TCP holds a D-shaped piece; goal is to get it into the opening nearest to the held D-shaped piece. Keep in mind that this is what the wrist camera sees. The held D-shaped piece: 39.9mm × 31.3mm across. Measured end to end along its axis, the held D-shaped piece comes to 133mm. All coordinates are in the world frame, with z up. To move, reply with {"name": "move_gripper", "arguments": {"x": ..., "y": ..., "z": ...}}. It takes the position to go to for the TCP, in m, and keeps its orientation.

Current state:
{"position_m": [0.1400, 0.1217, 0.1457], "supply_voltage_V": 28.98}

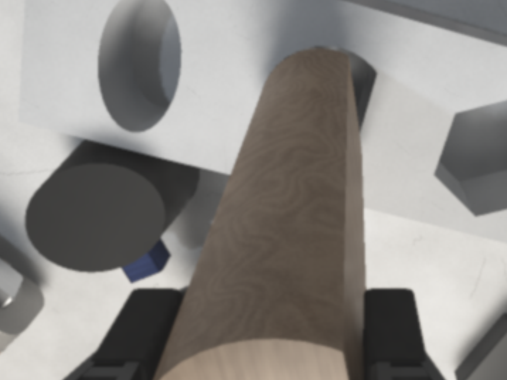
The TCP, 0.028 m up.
{"name": "move_gripper", "arguments": {"x": 0.1400, "y": 0.1217, "z": 0.1737}}
